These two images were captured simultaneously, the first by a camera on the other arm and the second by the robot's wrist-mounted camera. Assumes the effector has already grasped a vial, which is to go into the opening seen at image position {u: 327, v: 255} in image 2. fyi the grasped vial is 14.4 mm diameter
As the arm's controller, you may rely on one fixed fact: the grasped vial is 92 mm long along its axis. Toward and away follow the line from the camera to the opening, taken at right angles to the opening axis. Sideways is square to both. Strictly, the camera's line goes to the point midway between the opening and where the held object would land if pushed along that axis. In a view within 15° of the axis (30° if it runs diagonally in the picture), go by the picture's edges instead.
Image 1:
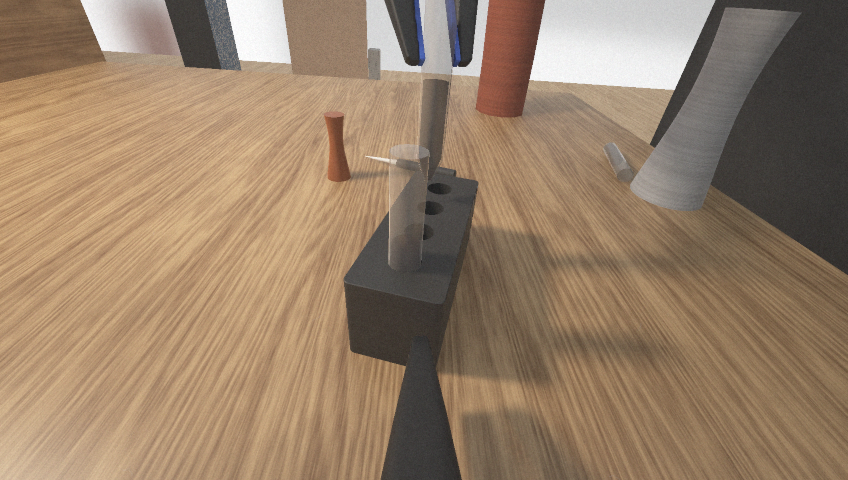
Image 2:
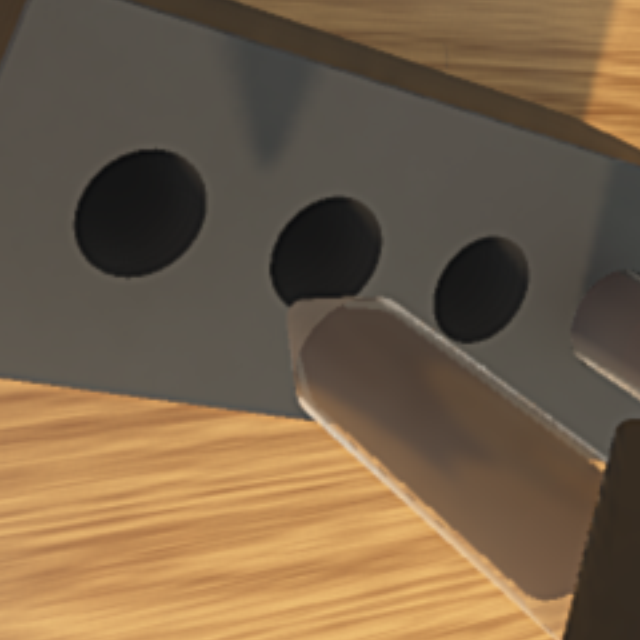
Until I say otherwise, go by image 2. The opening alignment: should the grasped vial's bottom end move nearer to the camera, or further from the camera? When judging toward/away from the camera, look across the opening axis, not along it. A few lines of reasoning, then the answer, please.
Image 2: tip at [300, 314], opening at [327, 255]
Image 1: tip at [428, 180], opening at [430, 207]
Let g be the gap along the axis, d the offset away from image 2's camera, and s the offset downward in image 2
s ≈ 7.1 mm
In image 2 it looks 1.7 mm out along the axis: 0.59 g + 0.81 d - 0.02 s = 1.7
In image 1 it looks 14.9 mm out along the axis: 0.87 g - 0.43 d + 0.26 s = 14.9
Solving: g = 11.9 mm, d = -6.4 mm
Final answer: Further

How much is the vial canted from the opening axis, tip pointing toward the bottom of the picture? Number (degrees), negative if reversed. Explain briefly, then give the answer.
Tip at [300, 314]
30 mm back along its center line: [441, 430]
If it were straight, that would be at [442, 431]
The difference has a component of 0.3 px toward the bottom of the picture
At about 10.68 px/mm, that's 0.3 / 10.68 = 0.0 mm
Its tail end leans asin(0.0 / 30) = 0° that way
Final answer: 0
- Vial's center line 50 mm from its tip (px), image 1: [435, 84]
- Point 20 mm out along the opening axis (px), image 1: [433, 174]
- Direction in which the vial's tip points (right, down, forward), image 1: [-0.07, 0.81, 0.58]
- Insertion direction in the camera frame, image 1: [-0.06, 0.81, 0.58]
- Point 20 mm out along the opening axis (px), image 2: [412, 318]
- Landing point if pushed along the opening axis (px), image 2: [253, 276]
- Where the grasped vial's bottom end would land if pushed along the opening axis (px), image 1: [426, 199]
